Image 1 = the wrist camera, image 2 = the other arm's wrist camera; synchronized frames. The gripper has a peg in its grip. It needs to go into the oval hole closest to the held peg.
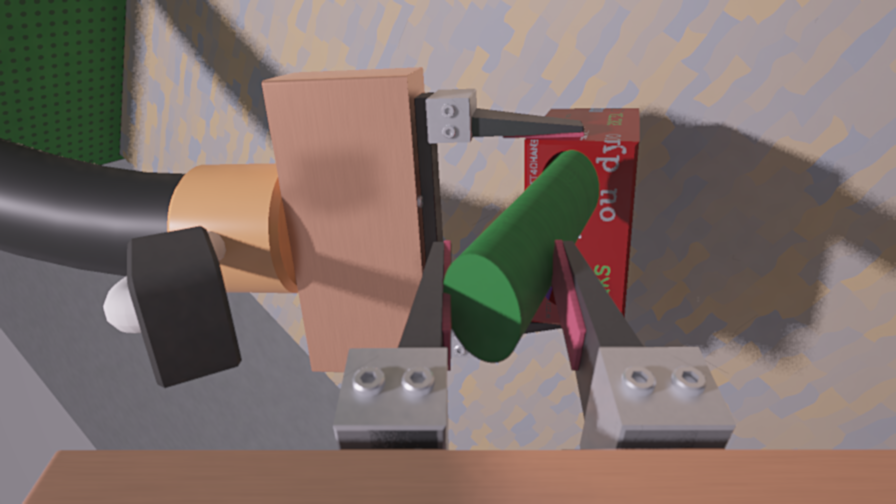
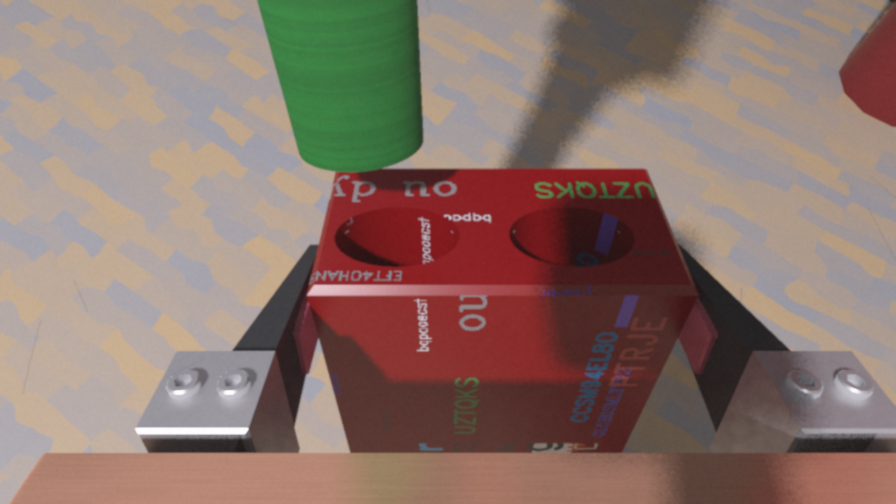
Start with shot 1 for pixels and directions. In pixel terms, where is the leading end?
(574,186)
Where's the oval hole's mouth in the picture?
(564,186)
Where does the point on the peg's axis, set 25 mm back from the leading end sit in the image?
(558,207)
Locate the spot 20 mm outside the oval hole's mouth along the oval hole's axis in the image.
(558,201)
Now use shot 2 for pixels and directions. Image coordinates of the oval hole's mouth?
(397,235)
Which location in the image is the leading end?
(361,143)
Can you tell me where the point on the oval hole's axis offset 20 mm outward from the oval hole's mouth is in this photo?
(390,163)
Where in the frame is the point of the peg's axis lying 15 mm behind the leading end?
(351,81)
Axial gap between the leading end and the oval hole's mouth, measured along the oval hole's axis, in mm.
21.0 mm
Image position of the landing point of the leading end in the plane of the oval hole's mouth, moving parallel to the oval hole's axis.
(371,218)
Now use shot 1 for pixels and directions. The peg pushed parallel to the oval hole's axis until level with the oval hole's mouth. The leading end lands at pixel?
(580,170)
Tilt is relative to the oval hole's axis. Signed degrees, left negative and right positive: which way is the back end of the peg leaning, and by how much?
-6°
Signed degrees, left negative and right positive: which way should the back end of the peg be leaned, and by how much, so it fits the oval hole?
+6°
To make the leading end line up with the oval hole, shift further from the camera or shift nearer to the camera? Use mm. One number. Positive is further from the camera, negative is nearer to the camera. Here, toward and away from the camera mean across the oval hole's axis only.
7.9
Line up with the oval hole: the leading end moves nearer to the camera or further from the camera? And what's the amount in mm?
7.9 mm further
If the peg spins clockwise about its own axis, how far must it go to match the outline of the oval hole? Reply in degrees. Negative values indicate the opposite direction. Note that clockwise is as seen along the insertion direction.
9
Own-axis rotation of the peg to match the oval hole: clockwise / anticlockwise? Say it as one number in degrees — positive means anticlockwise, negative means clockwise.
-9
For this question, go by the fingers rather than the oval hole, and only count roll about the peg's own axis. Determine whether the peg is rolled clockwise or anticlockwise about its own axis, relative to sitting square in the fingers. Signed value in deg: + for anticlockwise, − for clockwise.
12
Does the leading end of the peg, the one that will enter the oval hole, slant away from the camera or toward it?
toward
